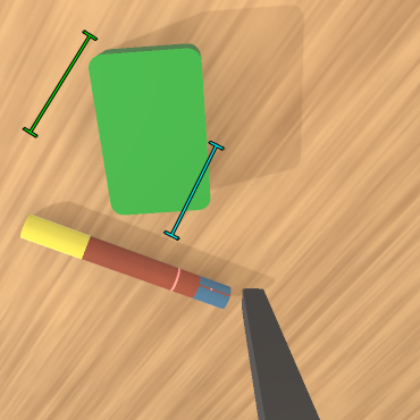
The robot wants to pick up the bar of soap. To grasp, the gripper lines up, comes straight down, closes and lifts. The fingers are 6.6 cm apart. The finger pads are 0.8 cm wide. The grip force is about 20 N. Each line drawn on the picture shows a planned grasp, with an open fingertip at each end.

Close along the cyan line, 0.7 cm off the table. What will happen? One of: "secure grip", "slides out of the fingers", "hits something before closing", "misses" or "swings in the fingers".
slides out of the fingers
